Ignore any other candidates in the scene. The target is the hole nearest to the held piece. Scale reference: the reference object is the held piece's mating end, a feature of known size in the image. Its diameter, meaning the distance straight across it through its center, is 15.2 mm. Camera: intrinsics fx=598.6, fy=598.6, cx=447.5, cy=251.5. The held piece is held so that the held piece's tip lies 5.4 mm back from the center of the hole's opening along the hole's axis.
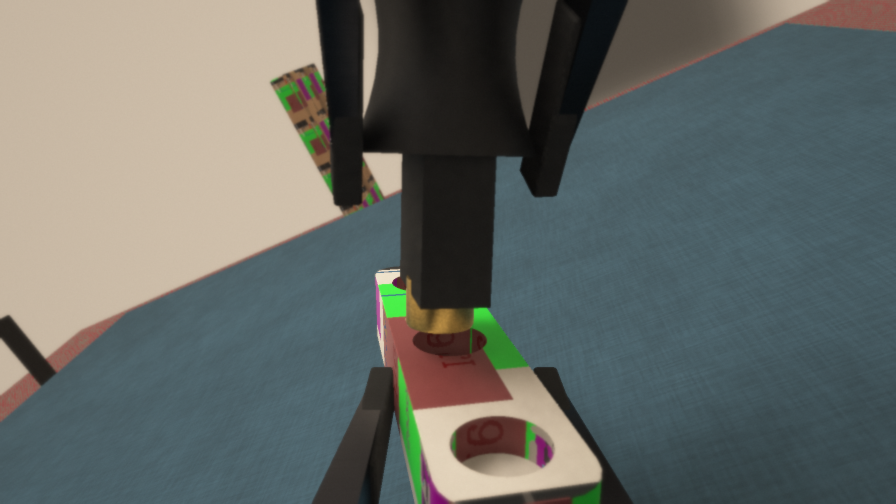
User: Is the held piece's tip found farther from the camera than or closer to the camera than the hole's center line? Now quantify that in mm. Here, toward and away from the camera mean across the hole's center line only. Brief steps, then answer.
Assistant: Leading end at [439, 324], hole at [449, 339]
Gap along the axis ≈ 5.4 mm
Pushed straight in, it lands at [439, 346]
Its miss has a component of 6.9 px closer to the camera
Scale that way ≈ 1.84 px/mm
Offset = 6.9 / 1.84 = 3.8 mm
Answer: 3.8 mm closer
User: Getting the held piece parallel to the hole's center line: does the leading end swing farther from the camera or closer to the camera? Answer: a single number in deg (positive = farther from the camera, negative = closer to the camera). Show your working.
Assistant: If it were straight, the held piece would be seen about 67° from end-on
It's seen about 74° from end-on
Its tail end leans 74 - 67 = 7° farther from the camera, so its leading end points closer to the camera
Answer: 7
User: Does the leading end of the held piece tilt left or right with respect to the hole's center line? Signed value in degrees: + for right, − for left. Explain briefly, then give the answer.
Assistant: Leading end at [439, 324]
50 mm back along its center line: [445, 93]
If it were straight, that would be at [438, 92]
The difference has a component of 6.7 px right
At about 4.87 px/mm, that's 6.7 / 4.87 = 1.4 mm
Its tail end leans asin(1.4 / 50) = 2° that way, so its leading end points left
Answer: -2
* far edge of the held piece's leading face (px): [439, 315]
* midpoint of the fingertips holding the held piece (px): [445, 187]
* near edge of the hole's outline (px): [450, 356]
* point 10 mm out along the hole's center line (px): [449, 299]
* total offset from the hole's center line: 4.4 mm
